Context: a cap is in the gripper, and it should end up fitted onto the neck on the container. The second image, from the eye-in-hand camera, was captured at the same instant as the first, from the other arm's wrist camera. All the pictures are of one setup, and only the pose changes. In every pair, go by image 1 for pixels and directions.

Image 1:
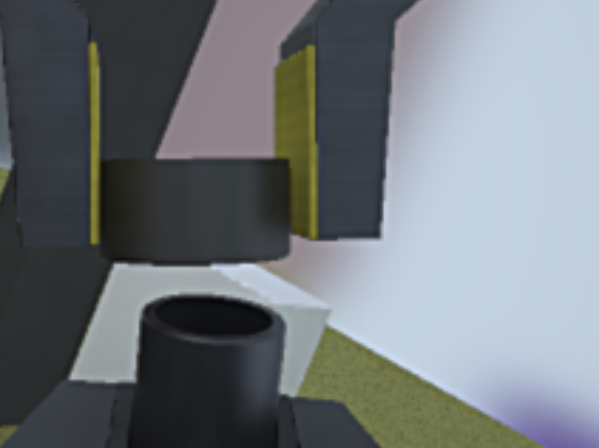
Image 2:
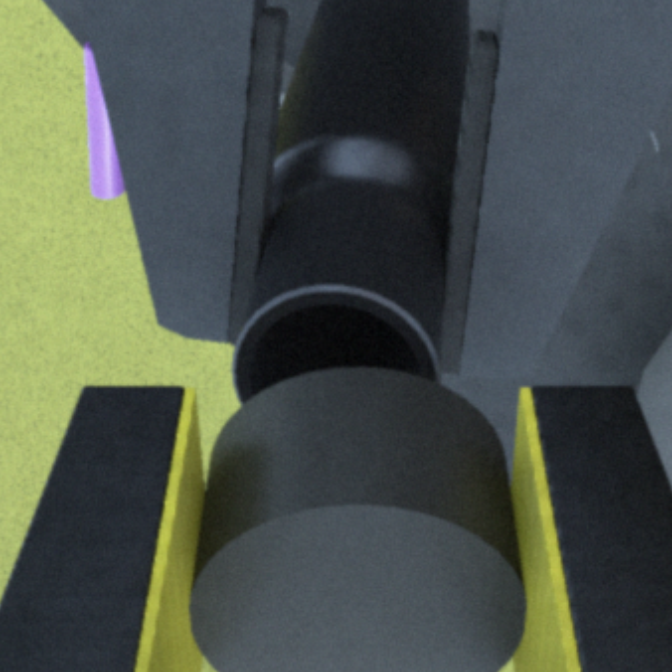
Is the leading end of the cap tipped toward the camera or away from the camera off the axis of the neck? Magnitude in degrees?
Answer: toward, 9°
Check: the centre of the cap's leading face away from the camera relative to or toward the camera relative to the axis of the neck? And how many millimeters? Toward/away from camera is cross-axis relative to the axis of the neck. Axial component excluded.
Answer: away, 3.6 mm
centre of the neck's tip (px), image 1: (214, 315)

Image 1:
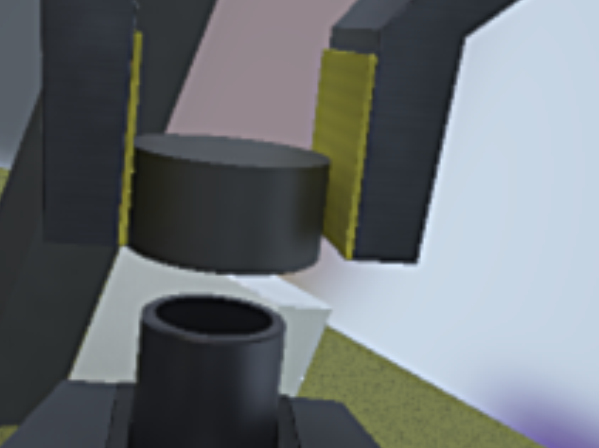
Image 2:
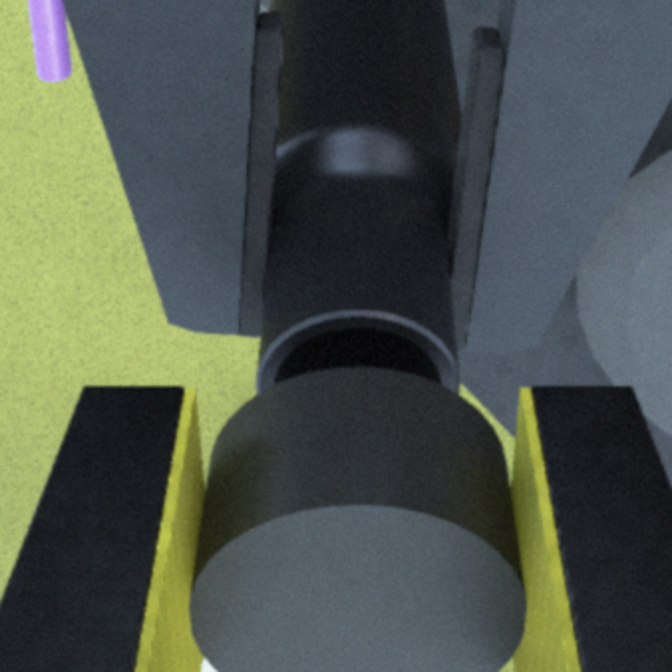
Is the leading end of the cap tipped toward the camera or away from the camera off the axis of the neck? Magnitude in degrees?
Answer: 0°
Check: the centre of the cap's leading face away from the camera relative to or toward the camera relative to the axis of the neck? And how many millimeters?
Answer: 0.0 mm
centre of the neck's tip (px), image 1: (214, 315)

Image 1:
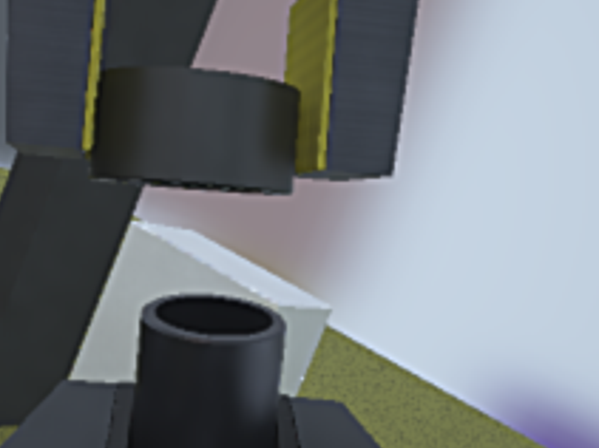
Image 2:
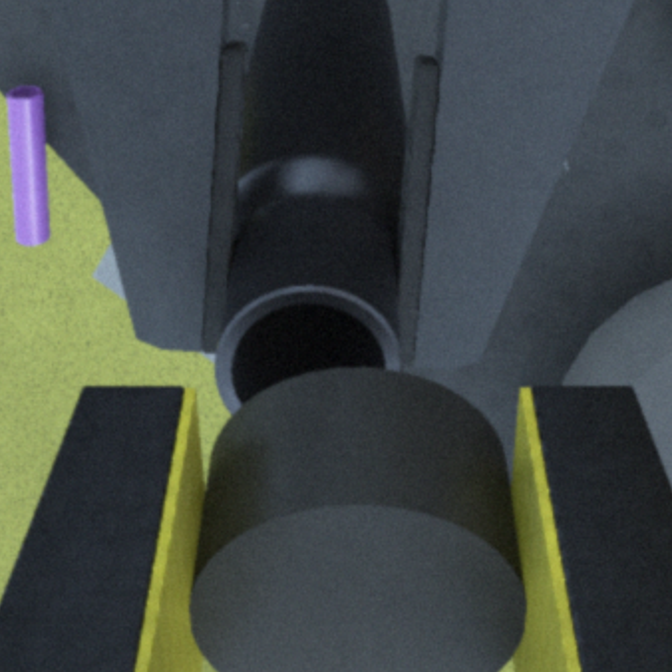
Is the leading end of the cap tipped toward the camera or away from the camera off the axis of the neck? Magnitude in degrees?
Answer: toward, 12°
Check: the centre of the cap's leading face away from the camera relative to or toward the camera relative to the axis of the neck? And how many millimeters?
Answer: toward, 2.2 mm
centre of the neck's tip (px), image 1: (214, 315)

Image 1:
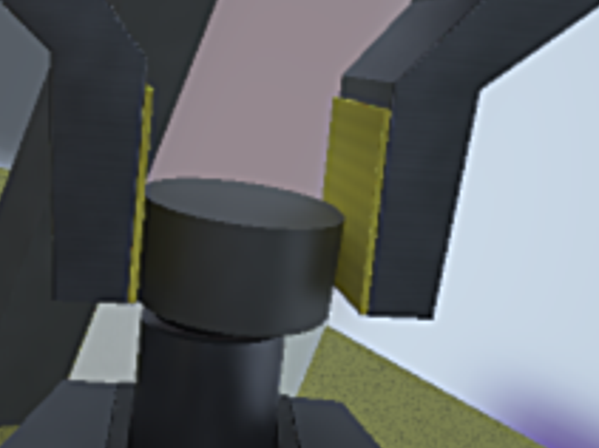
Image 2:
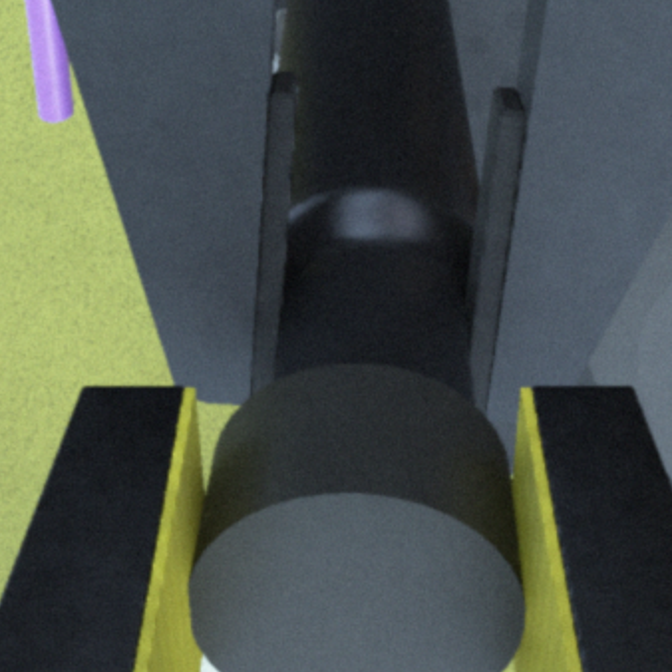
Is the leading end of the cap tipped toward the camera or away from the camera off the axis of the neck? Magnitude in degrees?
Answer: away, 1°
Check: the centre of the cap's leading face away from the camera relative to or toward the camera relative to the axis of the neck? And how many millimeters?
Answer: toward, 2.5 mm
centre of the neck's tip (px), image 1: (214, 315)

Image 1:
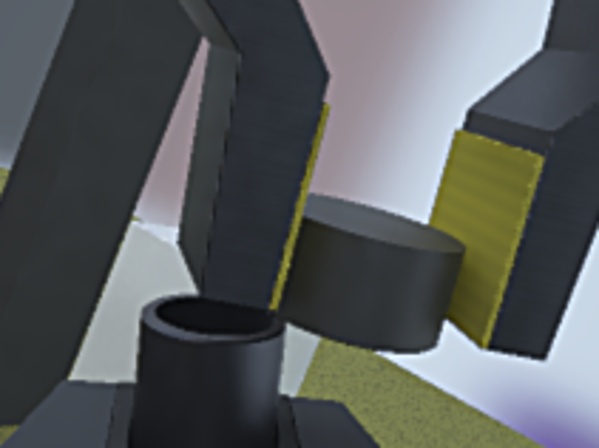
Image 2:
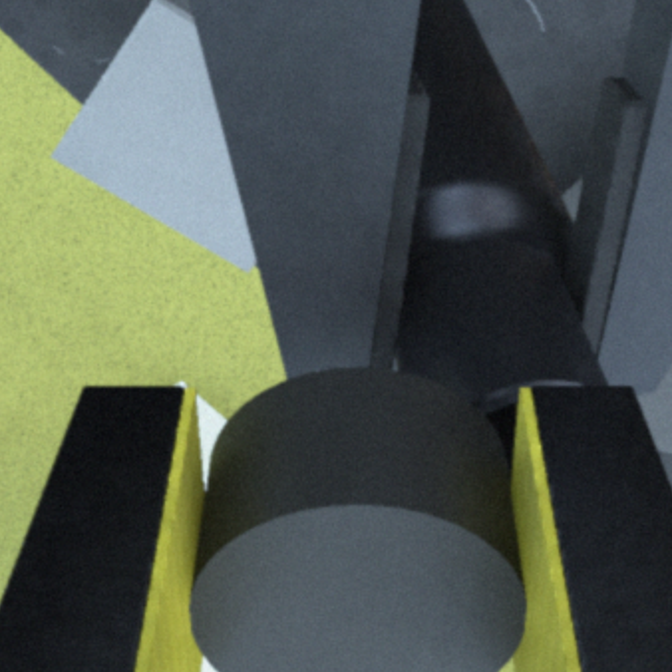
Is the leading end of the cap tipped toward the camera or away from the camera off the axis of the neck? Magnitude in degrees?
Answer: toward, 2°
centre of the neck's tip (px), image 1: (214, 315)
